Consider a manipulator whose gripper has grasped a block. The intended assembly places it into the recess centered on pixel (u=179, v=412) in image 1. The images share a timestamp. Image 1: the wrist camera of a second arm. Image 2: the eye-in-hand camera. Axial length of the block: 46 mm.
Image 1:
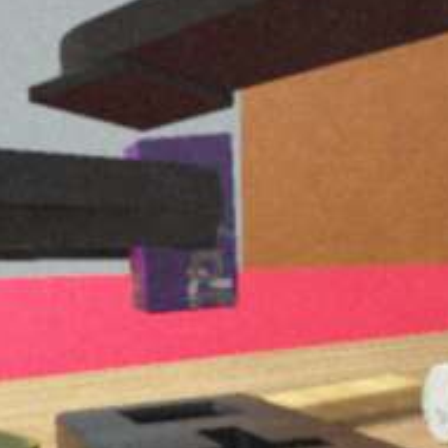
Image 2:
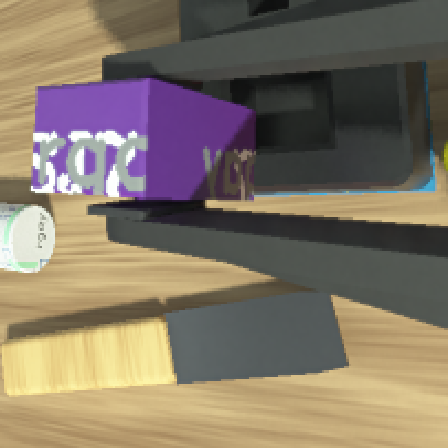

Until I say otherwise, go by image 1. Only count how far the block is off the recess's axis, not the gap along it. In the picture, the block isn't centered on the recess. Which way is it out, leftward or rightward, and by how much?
Rightward, 3 mm
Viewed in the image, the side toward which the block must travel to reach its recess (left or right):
Left
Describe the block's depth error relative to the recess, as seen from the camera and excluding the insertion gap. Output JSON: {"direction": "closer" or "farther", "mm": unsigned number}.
{"direction": "farther", "mm": 16}
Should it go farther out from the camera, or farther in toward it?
Farther in toward the camera, 16 mm.
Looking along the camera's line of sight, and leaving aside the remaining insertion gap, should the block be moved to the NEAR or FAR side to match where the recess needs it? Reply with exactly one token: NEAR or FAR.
NEAR
